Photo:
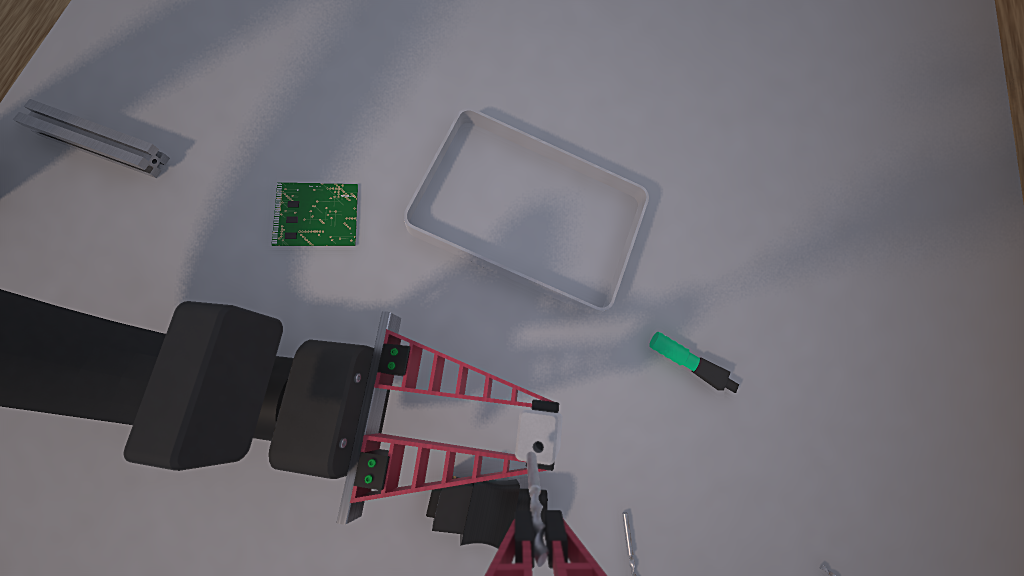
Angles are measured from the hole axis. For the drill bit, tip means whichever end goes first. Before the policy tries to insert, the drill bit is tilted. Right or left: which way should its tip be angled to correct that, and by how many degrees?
Right, 8.5 degrees

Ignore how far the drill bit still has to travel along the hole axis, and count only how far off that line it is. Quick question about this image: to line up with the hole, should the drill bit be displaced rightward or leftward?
It should be displaced rightward.

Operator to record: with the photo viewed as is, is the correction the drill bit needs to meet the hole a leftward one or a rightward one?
Rightward

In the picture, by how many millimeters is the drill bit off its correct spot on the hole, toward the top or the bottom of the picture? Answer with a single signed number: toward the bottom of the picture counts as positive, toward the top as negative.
+2.8 mm

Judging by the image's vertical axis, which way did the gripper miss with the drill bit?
Down

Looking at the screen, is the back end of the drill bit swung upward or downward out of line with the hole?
downward

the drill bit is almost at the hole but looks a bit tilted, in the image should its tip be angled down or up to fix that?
its tip should be angled down.

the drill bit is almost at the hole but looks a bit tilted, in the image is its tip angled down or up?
its tip is angled up.
